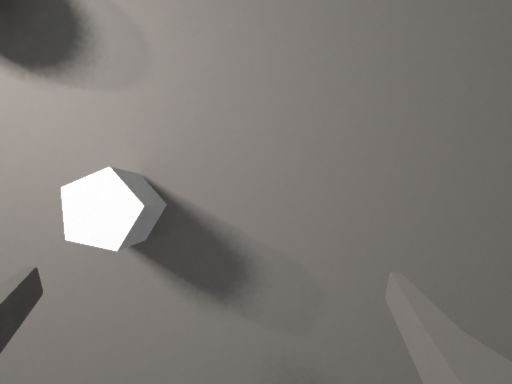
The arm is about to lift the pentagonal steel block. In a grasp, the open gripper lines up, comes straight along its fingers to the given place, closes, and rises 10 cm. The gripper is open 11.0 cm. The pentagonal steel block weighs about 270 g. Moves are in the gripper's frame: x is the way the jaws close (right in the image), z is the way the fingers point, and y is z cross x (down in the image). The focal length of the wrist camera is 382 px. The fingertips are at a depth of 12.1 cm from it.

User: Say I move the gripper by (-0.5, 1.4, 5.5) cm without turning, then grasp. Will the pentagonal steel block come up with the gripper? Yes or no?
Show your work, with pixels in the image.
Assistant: Open fingertips: (96, 230) and (334, 234)
Their height above the table: 2.2 cm
Way in: a finger hits the pentagonal steel block at (79, 240).
Answer: No

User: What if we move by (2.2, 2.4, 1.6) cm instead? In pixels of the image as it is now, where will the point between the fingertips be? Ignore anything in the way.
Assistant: (277, 307)

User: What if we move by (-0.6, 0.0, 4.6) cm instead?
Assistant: (210, 215)

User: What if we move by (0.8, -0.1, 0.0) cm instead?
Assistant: (242, 279)

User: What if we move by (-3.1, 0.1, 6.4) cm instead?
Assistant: (161, 199)
